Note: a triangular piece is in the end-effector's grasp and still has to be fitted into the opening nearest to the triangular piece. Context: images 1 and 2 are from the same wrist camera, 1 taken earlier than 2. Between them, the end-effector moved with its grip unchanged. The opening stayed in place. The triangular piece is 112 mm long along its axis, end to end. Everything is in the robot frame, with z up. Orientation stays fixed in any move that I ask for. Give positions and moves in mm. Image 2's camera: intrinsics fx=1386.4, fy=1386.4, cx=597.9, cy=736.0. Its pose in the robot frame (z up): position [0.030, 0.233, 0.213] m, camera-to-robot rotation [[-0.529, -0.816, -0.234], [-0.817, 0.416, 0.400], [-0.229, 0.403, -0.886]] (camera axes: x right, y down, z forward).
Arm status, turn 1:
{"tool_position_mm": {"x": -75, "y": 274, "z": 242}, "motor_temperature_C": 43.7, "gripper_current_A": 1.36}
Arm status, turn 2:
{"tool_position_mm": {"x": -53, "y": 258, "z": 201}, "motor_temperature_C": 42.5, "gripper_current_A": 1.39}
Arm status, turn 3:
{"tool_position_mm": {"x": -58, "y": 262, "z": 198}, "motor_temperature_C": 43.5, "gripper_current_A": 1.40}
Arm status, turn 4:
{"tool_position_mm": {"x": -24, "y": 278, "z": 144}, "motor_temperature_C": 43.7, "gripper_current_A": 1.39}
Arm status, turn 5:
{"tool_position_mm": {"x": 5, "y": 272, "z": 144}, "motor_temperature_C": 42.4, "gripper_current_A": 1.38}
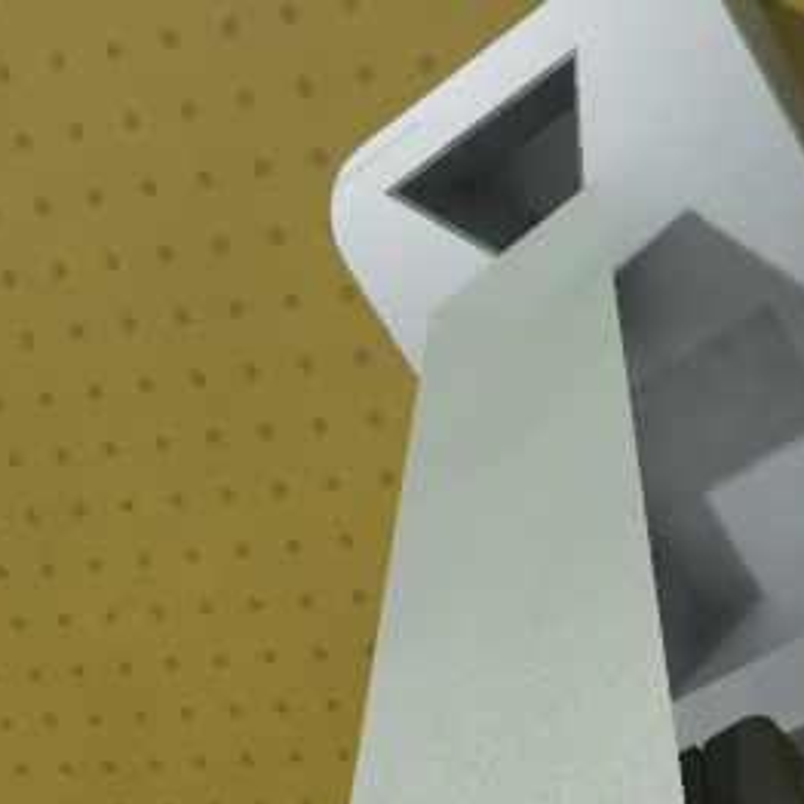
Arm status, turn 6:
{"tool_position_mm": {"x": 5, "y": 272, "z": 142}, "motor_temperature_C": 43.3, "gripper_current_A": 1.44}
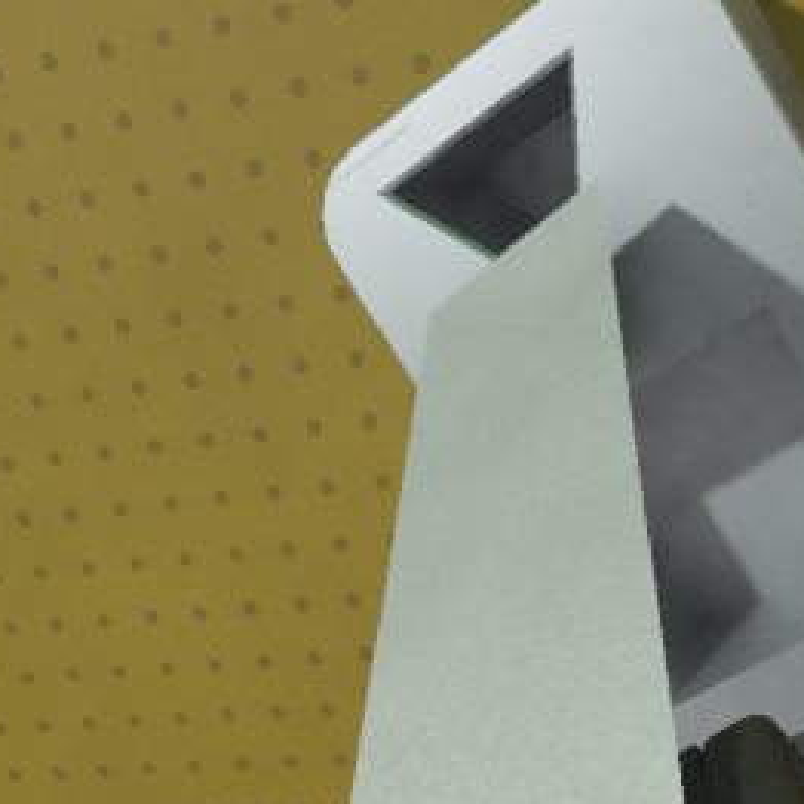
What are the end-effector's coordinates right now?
{"x": 5, "y": 272, "z": 142}

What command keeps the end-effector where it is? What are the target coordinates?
{"x": 5, "y": 272, "z": 142}

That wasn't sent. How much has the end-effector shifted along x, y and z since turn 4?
{"x": 29, "y": -6, "z": -2}

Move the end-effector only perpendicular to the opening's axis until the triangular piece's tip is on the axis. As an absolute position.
{"x": 19, "y": 272, "z": 142}
